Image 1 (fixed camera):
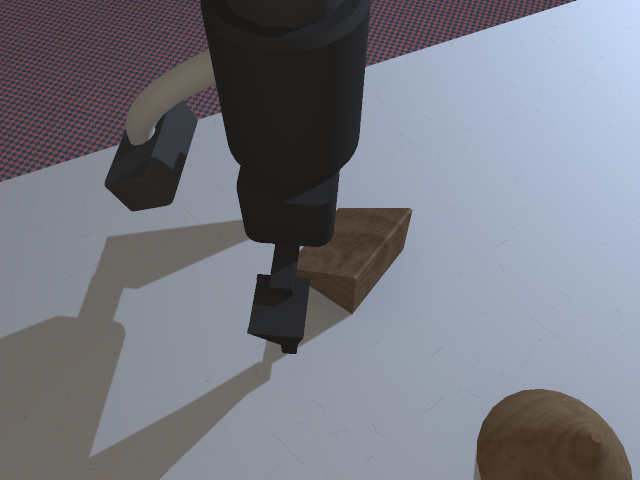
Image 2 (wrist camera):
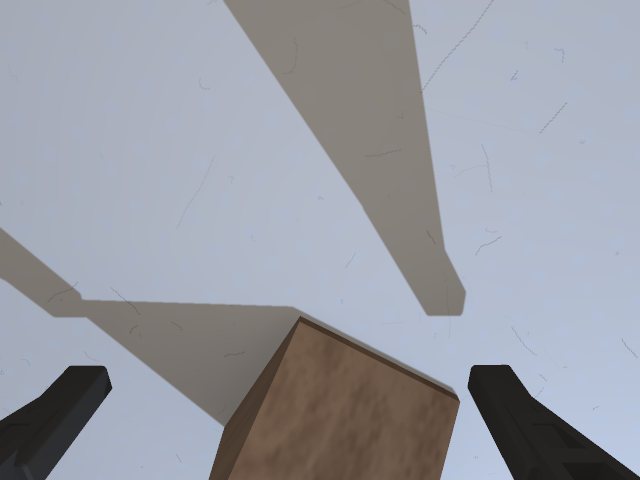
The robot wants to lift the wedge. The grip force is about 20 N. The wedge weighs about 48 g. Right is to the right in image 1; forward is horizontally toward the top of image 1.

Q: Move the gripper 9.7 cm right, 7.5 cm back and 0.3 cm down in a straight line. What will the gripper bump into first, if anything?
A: The wedge
